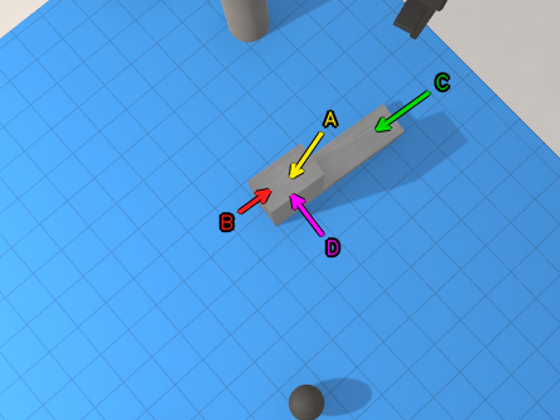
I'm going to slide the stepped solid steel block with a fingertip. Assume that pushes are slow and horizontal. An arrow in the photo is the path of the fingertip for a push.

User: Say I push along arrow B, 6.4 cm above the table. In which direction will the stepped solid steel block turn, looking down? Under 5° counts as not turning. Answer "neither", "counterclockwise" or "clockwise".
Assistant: neither
